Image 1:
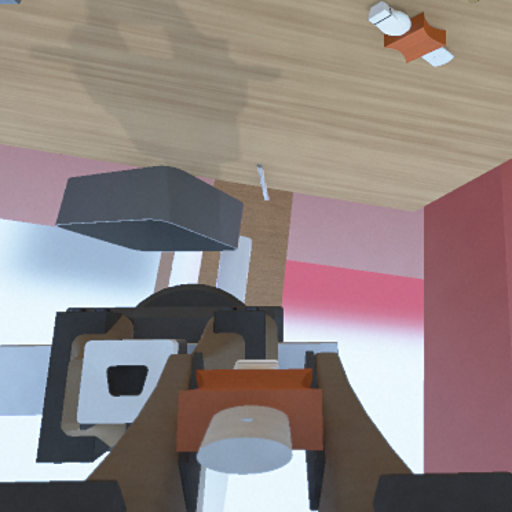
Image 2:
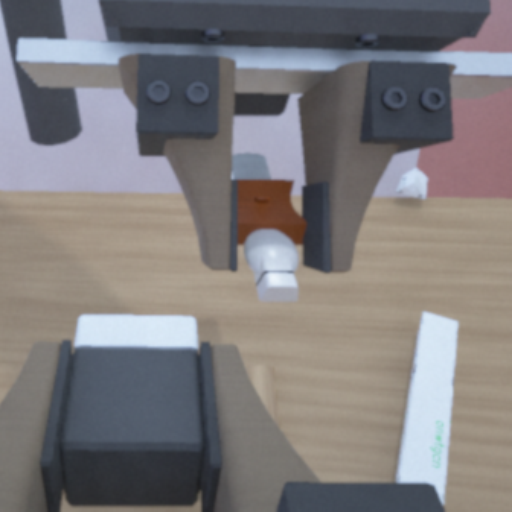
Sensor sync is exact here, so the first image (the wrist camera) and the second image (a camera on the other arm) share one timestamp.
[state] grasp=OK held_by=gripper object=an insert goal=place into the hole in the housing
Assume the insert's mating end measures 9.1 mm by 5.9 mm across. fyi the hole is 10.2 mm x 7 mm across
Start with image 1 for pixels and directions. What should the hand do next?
Swing the insert's tail end 6.0° toward the top of the picture, pivoting on its leading end. Shift the insert 32.0 mm to the left and 2.7 mm toward the bottom of the picture. Then slide it straight in.
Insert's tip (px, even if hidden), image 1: (257, 373)
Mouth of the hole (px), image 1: (126, 380)
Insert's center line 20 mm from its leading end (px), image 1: (253, 395)
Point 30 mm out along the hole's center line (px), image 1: (82, 396)
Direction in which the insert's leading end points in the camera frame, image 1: [-0.02, 0.22, 0.98]
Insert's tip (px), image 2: (280, 294)
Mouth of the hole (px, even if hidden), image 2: (137, 348)
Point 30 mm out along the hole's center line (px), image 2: (141, 242)
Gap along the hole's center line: 16.6 mm
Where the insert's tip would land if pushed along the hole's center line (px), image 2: (297, 358)
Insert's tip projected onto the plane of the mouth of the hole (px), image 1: (257, 368)
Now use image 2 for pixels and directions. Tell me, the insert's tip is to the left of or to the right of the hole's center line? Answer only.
Right
